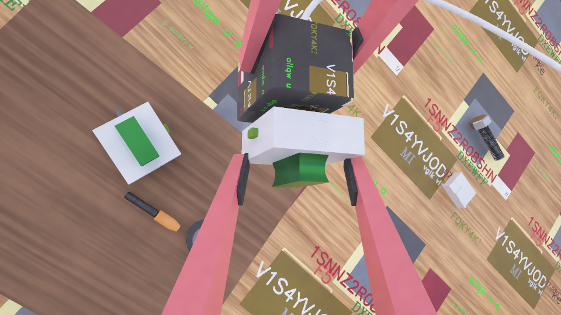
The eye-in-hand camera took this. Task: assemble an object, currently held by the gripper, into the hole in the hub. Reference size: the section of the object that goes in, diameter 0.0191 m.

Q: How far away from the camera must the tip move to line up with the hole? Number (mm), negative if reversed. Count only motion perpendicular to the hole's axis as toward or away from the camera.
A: -0.1
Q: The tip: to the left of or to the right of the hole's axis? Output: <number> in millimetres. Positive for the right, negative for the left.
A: +0.2
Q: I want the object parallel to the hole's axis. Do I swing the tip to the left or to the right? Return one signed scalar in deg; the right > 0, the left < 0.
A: 0
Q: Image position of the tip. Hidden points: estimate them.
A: (298, 114)
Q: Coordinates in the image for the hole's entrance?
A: (297, 112)
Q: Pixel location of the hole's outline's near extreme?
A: (297, 106)
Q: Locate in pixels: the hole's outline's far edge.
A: (297, 118)
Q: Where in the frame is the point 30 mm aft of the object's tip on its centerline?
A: (298, 170)
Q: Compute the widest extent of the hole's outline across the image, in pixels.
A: 42 px
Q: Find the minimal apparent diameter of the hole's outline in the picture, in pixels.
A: 12 px
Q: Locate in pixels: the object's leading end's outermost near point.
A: (298, 110)
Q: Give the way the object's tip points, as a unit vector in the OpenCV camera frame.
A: [0.00, -0.99, 0.16]
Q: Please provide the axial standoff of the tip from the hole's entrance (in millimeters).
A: 0.6 mm
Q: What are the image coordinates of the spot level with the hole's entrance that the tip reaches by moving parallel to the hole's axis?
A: (298, 112)
